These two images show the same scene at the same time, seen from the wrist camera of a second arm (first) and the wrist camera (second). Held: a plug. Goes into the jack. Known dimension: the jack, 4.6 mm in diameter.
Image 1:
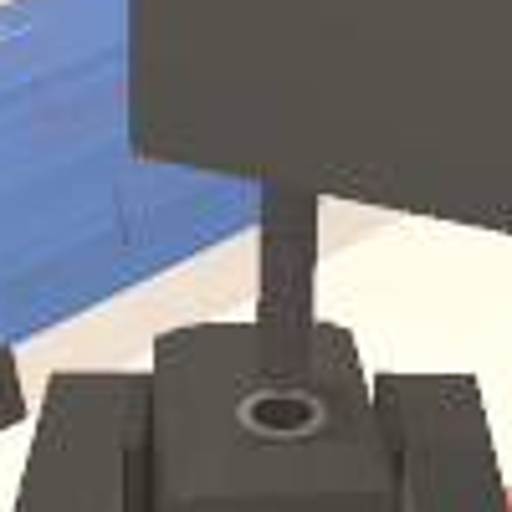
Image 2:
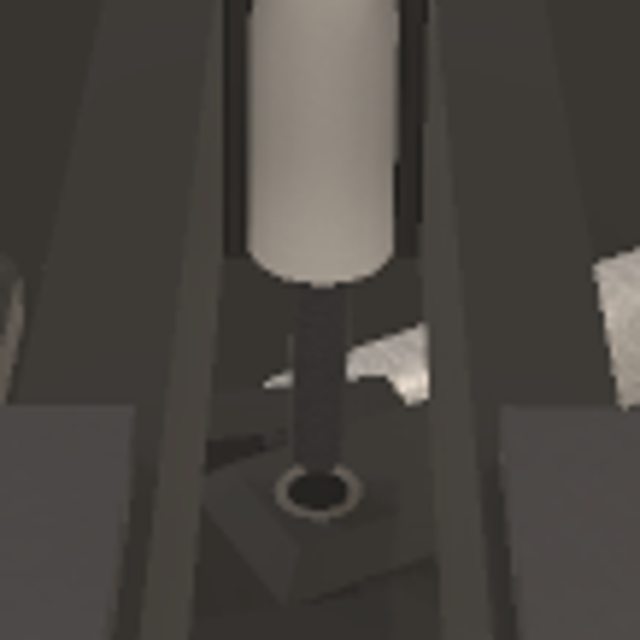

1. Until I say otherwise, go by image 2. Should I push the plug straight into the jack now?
Yes. It's lined up and straight, so push it straight in.
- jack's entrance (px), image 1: (282, 413)
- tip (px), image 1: (283, 383)
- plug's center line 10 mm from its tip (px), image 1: (287, 257)
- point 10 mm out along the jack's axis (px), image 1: (286, 290)
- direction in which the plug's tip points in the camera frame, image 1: [-0.05, 0.88, 0.47]
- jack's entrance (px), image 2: (318, 491)
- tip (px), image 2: (318, 461)
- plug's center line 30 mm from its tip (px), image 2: (323, 91)
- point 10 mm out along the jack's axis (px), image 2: (319, 373)
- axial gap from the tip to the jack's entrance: 2.5 mm
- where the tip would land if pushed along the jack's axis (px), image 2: (318, 491)
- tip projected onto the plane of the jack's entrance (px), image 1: (282, 413)
